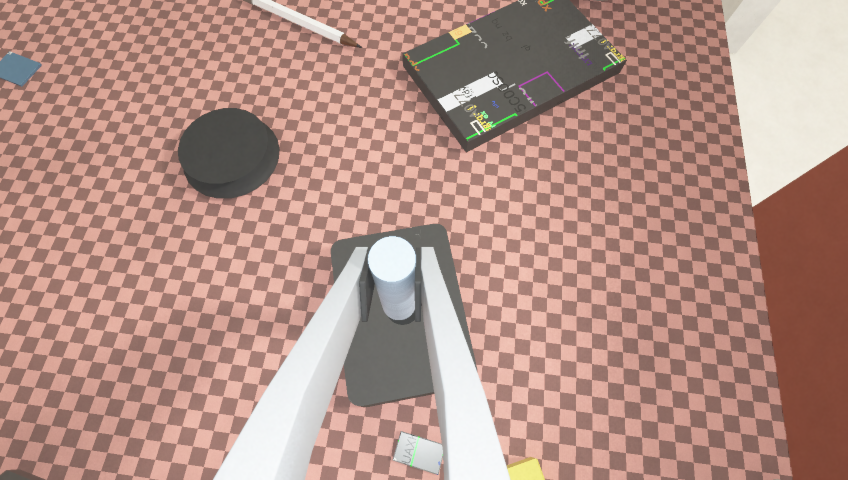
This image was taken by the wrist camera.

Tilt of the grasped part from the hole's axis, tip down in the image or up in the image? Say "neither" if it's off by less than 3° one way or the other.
neither
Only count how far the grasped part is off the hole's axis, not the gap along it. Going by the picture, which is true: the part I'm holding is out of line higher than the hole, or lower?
lower
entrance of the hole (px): (402, 307)
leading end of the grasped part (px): (399, 303)
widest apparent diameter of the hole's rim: 34 px
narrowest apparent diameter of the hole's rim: 33 px
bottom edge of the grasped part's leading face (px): (398, 320)
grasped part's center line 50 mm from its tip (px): (394, 276)
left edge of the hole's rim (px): (385, 307)
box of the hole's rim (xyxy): [385, 291, 419, 324]
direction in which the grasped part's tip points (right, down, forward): [-0.02, 0.35, 0.94]
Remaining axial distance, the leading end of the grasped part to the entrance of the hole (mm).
Hard to tell from nearly end-on: probably 27 to 55 mm. A side view would help.
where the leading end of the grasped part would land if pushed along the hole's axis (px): (402, 317)
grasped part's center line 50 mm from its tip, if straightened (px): (393, 275)
